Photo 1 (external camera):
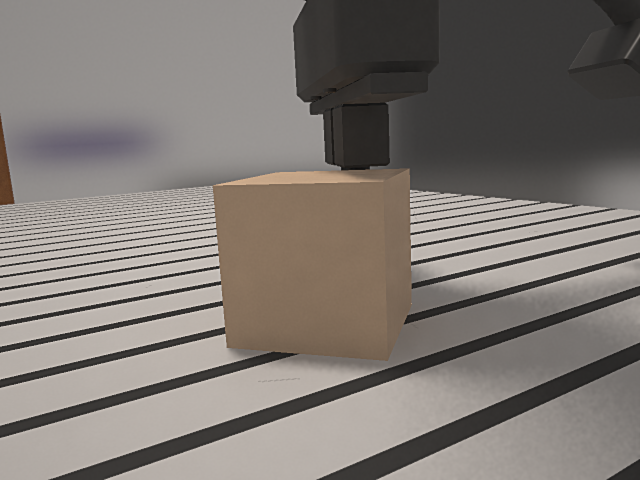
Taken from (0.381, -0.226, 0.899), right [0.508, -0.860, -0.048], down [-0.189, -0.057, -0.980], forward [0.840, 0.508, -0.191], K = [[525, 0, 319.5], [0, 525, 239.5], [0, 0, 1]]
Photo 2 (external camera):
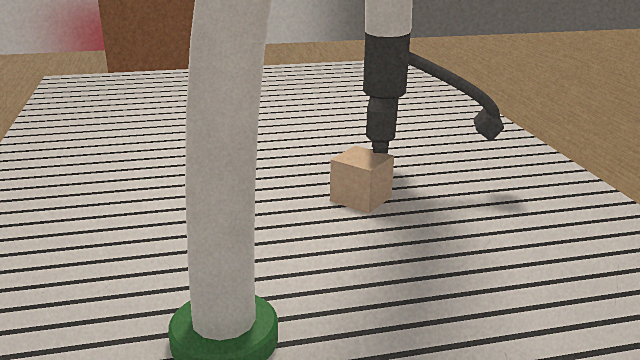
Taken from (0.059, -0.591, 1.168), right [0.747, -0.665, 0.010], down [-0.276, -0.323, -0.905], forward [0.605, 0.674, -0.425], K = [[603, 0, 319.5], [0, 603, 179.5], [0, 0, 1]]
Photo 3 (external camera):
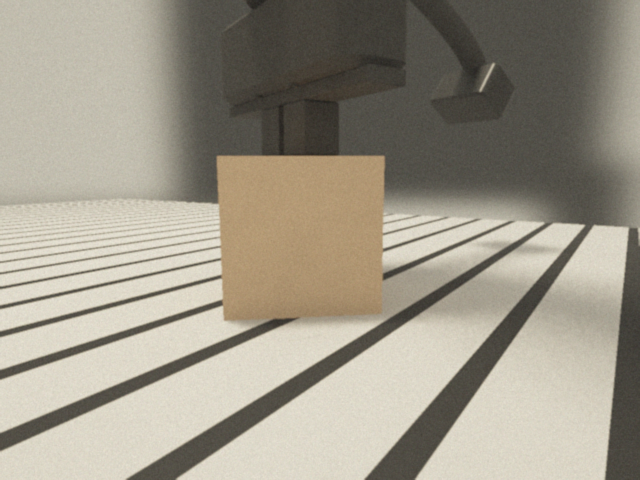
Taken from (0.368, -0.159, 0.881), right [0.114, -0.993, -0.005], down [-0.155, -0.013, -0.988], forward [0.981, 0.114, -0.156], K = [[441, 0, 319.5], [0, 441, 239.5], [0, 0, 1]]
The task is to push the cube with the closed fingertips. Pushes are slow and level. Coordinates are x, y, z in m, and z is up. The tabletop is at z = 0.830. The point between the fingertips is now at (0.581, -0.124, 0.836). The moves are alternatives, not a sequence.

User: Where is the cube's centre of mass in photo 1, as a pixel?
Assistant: (324, 252)

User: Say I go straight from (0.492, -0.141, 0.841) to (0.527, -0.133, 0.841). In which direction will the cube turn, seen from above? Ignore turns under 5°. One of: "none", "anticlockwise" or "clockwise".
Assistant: none

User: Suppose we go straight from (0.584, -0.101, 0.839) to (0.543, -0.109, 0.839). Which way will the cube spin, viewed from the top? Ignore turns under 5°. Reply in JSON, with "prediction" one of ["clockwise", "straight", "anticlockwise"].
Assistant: {"prediction": "anticlockwise"}

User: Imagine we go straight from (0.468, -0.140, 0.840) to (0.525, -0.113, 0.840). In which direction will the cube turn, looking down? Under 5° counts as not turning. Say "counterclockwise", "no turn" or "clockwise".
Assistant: clockwise

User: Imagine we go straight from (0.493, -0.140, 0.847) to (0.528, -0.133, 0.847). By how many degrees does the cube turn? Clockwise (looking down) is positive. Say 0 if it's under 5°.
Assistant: 0

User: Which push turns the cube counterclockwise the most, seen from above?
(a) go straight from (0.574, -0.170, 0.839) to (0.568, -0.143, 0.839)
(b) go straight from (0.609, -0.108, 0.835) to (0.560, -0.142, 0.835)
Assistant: (a)
